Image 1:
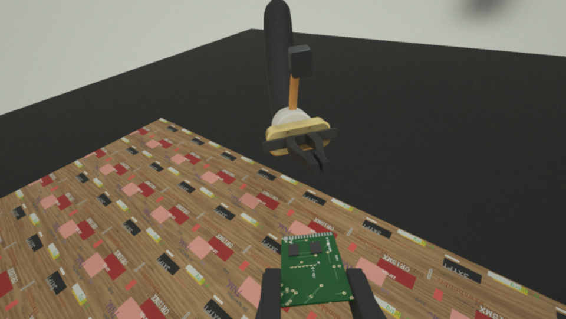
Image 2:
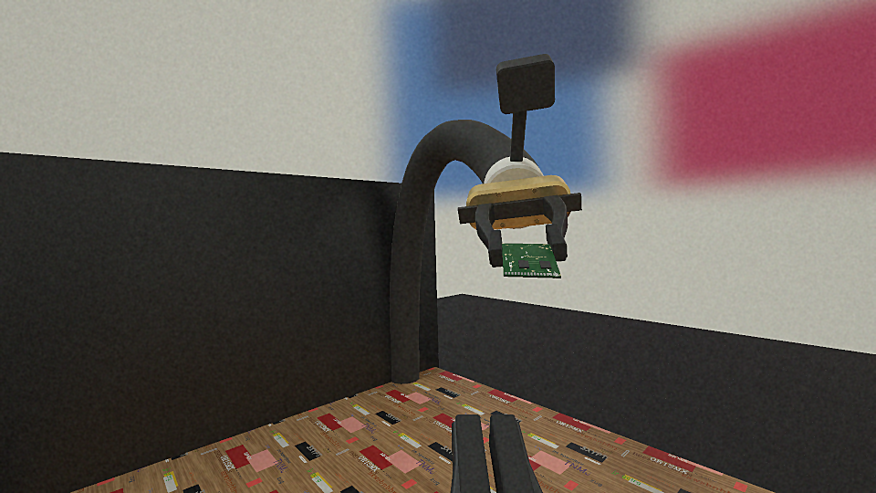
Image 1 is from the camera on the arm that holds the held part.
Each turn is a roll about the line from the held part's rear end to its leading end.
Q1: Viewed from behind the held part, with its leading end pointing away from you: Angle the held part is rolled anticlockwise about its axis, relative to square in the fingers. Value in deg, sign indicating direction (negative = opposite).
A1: +8

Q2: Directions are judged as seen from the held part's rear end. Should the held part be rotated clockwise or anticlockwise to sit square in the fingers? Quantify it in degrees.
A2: 8° clockwise
